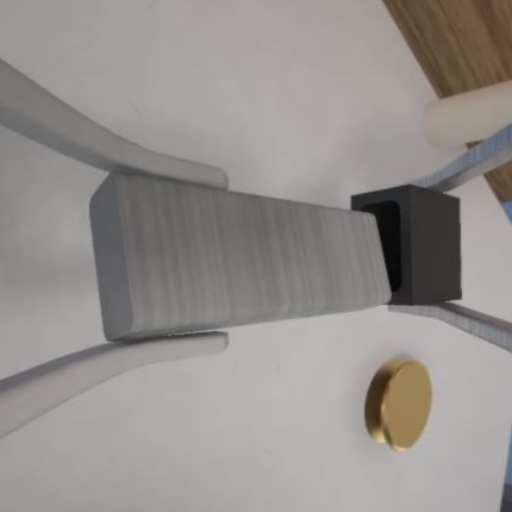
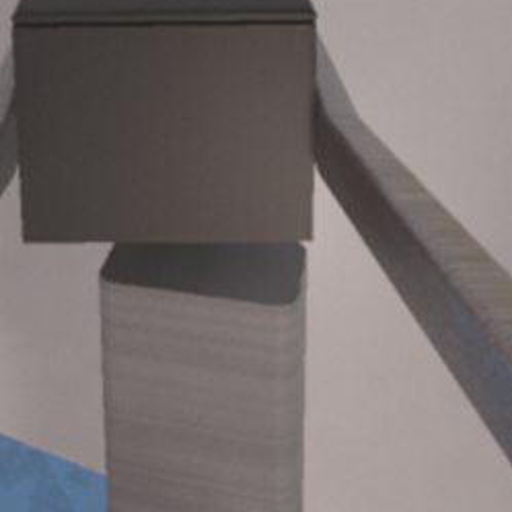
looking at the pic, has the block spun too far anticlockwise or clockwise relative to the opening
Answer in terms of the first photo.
anticlockwise
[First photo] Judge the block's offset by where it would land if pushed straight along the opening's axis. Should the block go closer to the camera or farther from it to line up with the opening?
Farther
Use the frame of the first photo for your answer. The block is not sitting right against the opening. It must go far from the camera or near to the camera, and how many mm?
Far from the camera, by 2.8 mm.
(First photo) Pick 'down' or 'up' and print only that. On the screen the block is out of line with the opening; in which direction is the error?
down
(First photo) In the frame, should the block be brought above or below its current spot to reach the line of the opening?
Above
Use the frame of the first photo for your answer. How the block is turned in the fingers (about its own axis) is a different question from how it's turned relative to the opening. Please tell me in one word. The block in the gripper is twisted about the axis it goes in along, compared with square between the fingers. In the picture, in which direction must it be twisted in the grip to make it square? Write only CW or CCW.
CW
